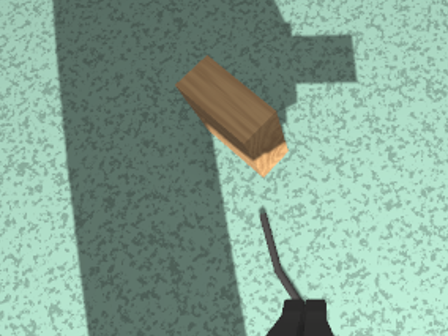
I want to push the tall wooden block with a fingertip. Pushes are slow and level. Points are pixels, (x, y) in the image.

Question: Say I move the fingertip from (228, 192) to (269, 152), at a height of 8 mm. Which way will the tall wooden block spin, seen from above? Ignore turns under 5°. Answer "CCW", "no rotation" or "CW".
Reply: CCW
